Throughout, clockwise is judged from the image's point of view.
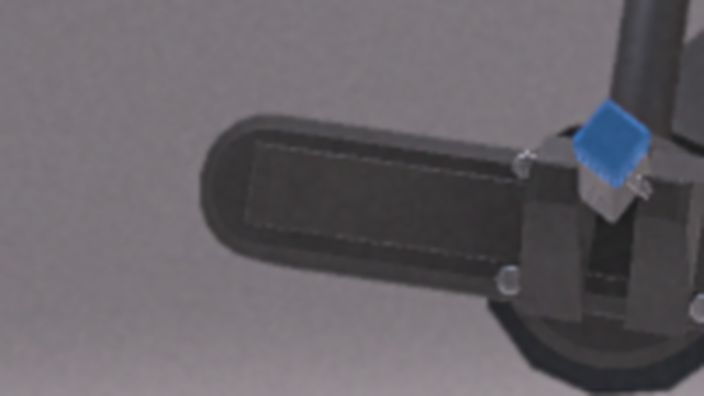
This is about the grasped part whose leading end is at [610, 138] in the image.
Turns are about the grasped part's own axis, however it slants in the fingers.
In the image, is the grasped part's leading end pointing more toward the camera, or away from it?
toward
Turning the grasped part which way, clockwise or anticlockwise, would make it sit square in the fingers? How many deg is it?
30° anticlockwise
